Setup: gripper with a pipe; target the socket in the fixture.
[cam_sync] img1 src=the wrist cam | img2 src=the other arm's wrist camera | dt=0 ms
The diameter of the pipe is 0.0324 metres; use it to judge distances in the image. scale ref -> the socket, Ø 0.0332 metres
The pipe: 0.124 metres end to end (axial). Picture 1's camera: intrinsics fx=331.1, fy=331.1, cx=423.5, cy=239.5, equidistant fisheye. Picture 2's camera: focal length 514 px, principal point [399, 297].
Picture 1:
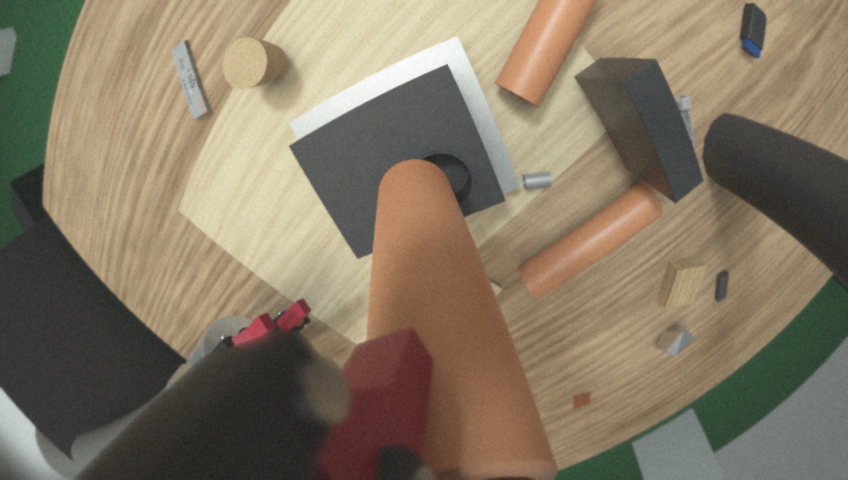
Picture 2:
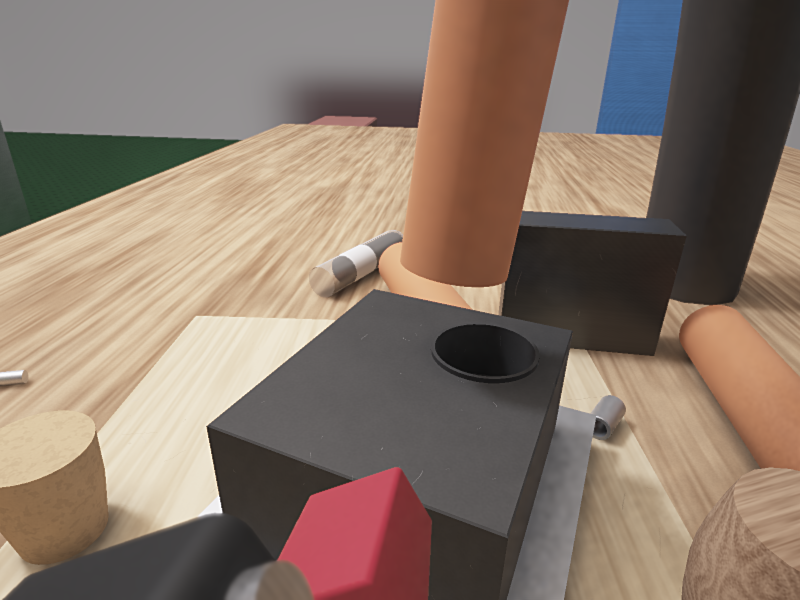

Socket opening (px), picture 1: [441, 183]
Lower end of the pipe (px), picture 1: [414, 193]
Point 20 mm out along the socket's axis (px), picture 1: [441, 196]
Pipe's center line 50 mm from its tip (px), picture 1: [424, 255]
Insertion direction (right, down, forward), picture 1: [0.04, -0.49, 0.87]
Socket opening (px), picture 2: [484, 348]
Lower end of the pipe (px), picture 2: [453, 267]
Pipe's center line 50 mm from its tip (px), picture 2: [485, 88]
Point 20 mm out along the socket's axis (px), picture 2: [490, 293]
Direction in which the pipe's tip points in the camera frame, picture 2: [-0.13, 0.92, 0.37]
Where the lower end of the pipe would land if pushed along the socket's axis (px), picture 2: [447, 353]
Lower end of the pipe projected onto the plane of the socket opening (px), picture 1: [418, 173]
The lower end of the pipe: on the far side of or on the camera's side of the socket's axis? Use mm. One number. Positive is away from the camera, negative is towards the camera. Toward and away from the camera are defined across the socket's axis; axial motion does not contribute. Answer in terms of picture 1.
-4.4
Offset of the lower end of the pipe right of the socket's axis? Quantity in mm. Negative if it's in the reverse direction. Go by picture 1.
-12.4
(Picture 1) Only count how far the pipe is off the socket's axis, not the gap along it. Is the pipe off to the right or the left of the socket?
It's off to the left.
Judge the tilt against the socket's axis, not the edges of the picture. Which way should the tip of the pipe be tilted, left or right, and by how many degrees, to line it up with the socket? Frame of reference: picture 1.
Right, 7 degrees
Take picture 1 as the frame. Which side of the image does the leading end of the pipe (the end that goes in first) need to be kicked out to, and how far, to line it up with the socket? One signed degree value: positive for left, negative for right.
-7°
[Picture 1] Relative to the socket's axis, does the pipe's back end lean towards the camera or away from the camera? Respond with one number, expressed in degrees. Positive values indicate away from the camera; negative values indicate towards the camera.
+1
